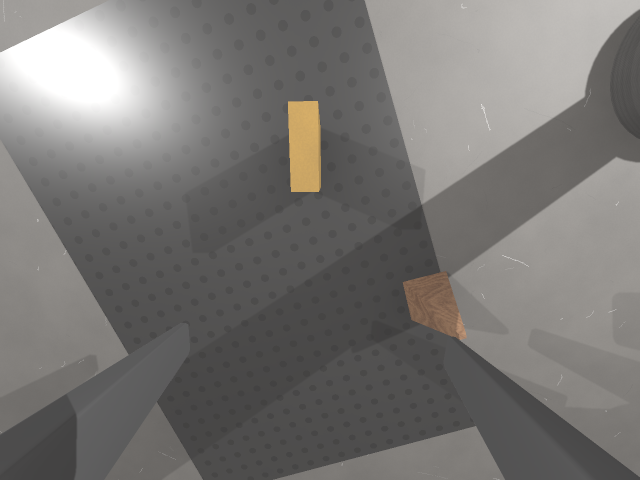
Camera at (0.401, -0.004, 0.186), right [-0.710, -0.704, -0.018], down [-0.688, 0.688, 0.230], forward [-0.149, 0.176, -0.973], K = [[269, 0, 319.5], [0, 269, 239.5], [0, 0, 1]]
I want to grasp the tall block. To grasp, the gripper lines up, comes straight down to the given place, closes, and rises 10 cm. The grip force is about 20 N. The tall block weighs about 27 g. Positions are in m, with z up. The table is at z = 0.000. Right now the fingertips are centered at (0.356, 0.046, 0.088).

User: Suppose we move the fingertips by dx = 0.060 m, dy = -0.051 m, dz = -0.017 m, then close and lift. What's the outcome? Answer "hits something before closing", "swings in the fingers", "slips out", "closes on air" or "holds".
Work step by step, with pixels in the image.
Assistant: Open fingertips: (171, 142) and (432, 155)
Their height above the table: 0.071 m
Way in: clear.
Between the pads: nothing. They close 0.008 m short of it.
Answer: closes on air
